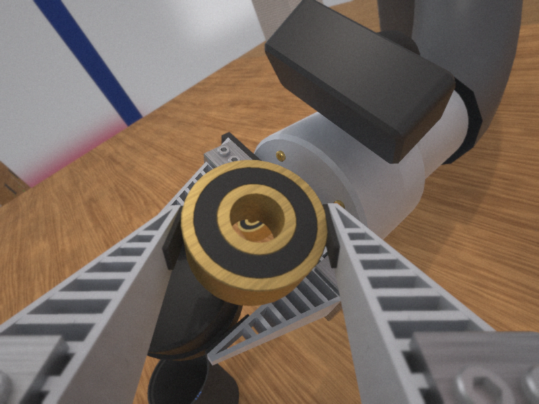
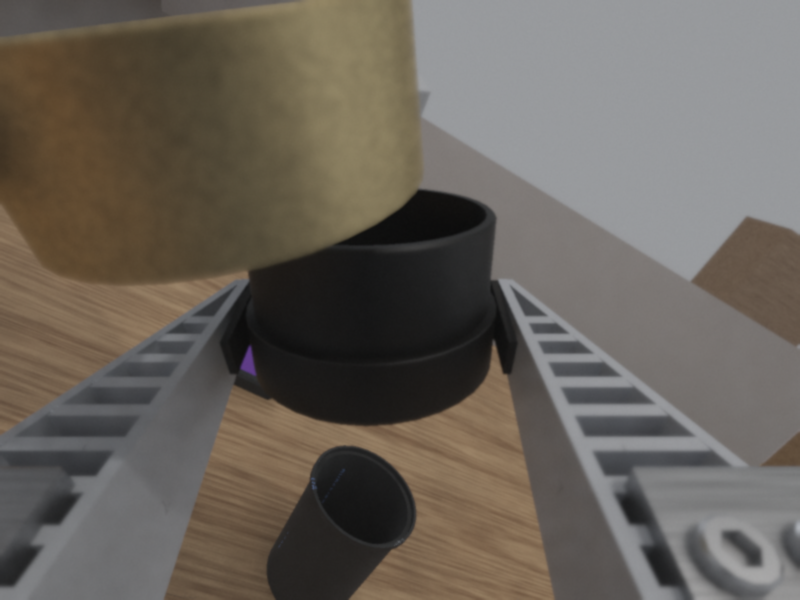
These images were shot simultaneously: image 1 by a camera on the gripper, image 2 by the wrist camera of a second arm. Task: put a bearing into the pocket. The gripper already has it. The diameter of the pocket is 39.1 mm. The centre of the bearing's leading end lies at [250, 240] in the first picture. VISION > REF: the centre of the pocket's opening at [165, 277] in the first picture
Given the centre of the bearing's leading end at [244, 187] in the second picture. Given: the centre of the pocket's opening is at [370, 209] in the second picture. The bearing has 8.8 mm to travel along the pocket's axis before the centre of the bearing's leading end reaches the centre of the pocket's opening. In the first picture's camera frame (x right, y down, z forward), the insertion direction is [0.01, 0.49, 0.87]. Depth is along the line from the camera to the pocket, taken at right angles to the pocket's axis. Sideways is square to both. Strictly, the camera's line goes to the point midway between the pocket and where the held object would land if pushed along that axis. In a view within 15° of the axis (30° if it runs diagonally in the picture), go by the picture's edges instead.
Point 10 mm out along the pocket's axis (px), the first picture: [154, 268]
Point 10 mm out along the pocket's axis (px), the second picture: [368, 147]
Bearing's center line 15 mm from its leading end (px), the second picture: [192, 21]
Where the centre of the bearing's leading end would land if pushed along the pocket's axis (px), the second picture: [256, 264]
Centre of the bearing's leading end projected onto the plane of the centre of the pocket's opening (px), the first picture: [252, 250]
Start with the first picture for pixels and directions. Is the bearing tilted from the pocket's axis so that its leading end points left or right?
Left
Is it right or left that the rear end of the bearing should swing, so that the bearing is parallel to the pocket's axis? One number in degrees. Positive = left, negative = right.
10
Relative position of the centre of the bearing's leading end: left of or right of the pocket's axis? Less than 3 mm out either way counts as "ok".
Right
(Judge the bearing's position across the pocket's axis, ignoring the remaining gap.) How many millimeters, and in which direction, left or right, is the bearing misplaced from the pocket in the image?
27.4 mm, right
